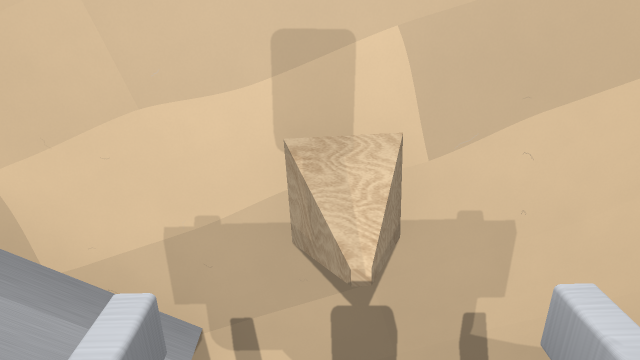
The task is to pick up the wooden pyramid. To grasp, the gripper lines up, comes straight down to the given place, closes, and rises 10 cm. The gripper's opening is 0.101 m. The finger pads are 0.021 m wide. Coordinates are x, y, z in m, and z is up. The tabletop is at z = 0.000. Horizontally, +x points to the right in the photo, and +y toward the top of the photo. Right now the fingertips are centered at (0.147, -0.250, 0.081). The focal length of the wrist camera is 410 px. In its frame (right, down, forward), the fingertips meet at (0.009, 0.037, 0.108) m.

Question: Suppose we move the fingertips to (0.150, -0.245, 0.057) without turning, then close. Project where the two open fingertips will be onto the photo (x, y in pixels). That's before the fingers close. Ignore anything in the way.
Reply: (198, 256) and (521, 250)

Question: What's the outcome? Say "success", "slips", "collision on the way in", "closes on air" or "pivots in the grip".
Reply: success

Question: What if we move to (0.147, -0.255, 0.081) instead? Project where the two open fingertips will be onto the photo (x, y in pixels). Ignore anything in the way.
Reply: (165, 339) and (541, 330)
